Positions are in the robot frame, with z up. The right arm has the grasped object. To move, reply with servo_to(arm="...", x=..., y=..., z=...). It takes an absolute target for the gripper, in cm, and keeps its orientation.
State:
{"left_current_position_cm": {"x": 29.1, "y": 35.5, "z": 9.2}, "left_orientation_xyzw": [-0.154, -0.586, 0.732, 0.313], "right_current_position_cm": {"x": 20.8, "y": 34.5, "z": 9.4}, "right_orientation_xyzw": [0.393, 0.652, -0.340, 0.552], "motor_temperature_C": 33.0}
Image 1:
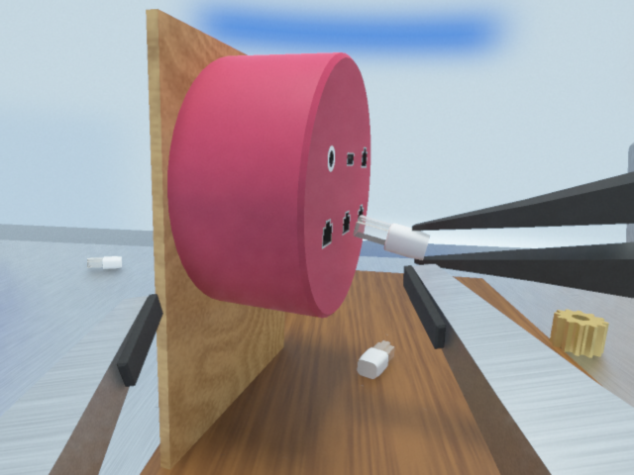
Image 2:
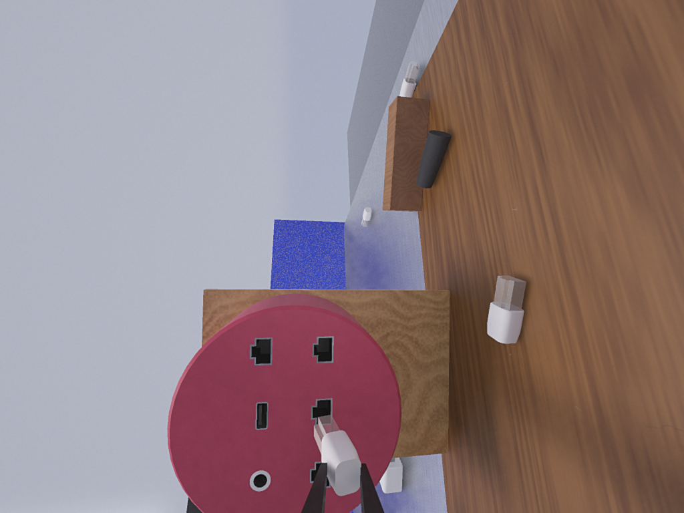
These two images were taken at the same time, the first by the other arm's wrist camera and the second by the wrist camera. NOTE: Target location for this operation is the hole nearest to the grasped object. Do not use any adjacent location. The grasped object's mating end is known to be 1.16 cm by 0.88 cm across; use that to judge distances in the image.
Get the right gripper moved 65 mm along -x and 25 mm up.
servo_to(arm="right", x=14.3, y=34.5, z=11.9)
